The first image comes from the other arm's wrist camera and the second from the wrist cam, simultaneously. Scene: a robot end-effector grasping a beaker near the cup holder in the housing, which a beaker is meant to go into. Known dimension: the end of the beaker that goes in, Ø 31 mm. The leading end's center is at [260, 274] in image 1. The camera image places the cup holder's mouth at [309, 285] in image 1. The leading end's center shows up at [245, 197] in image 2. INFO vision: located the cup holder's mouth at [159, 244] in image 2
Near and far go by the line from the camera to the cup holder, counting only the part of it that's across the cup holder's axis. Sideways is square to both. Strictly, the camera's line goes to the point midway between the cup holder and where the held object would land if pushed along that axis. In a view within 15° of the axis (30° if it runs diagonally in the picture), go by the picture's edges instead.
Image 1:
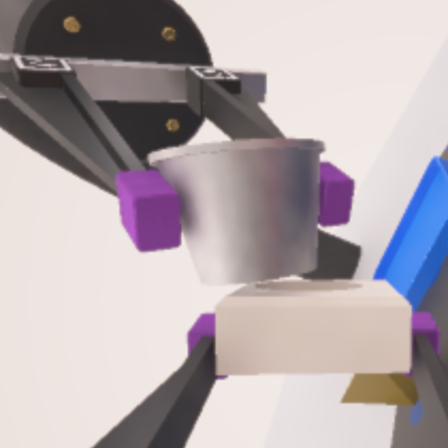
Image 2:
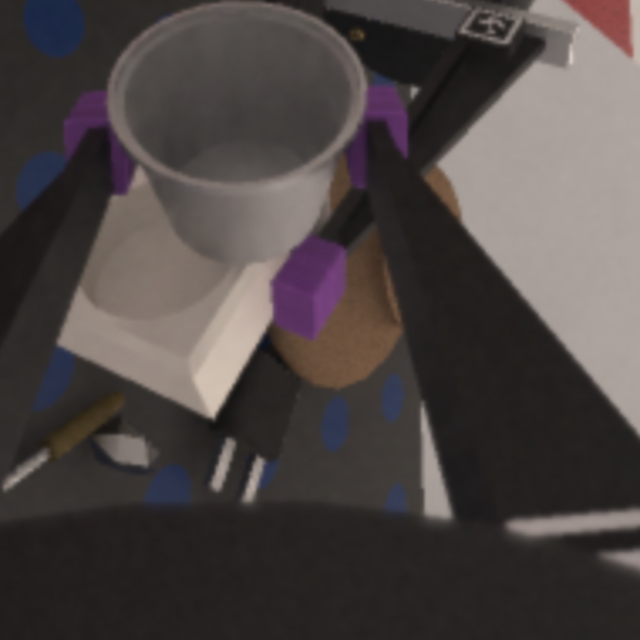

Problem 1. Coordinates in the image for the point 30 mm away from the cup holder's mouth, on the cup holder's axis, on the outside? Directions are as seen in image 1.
[309, 185]
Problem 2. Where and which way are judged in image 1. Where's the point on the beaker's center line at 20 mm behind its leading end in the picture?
[248, 201]
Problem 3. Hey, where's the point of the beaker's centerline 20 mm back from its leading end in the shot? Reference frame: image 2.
[242, 133]
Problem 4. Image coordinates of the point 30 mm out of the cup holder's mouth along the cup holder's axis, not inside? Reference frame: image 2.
[116, 149]
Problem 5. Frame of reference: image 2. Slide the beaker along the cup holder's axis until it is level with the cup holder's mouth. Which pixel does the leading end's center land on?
[249, 209]
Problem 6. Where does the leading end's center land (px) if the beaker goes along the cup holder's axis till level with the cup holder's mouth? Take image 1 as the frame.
[260, 290]
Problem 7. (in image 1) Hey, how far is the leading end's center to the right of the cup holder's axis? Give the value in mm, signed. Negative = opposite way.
-14
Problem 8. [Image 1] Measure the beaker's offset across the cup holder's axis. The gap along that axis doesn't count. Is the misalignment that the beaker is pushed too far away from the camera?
No
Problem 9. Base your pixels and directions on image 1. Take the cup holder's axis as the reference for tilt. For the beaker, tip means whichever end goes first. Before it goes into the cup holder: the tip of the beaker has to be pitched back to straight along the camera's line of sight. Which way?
Toward the lens
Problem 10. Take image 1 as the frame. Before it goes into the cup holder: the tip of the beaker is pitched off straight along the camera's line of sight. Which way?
Away from the lens
